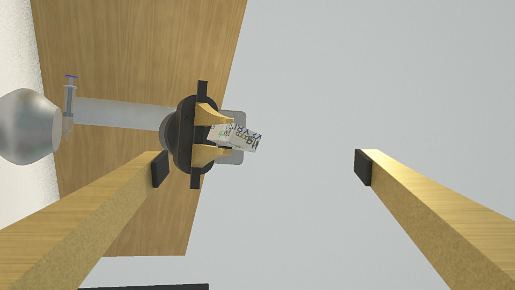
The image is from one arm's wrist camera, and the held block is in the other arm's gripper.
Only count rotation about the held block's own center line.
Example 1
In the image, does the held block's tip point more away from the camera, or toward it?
toward
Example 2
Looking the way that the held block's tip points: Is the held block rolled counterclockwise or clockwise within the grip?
counterclockwise
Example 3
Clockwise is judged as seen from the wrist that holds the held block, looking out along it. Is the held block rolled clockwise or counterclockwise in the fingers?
counterclockwise
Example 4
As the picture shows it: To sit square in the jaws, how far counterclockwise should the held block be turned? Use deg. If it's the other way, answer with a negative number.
+18
